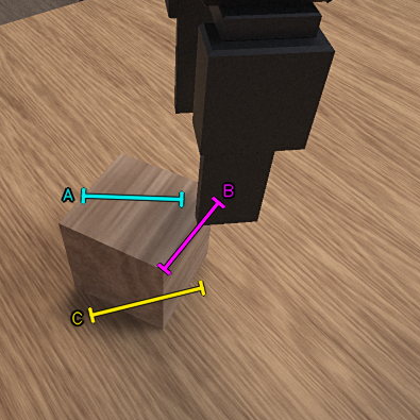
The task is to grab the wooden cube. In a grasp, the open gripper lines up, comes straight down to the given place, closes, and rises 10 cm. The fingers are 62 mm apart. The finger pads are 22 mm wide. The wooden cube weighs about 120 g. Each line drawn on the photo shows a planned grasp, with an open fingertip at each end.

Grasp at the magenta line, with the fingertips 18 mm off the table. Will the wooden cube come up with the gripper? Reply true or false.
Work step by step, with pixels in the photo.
Open fingertips: (164, 269) and (218, 202)
Way in: a finger hits the wooden cube at (183, 233).
Answer: false
